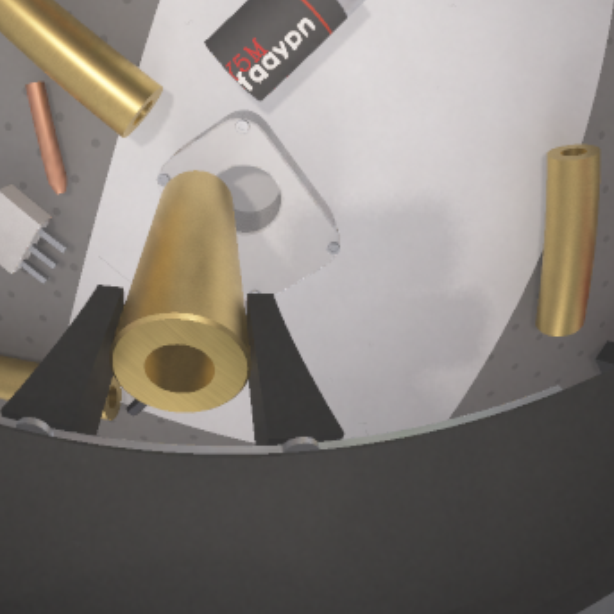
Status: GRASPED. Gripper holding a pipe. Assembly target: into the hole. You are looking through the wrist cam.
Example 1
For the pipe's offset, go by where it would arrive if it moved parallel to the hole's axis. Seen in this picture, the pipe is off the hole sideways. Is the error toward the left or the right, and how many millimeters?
Toward the left, 16.6 mm
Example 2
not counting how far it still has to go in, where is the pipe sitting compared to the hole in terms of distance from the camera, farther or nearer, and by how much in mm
farther, 6.0 mm
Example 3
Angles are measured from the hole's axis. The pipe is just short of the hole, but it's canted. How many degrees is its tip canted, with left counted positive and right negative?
+8°
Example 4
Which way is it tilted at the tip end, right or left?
left
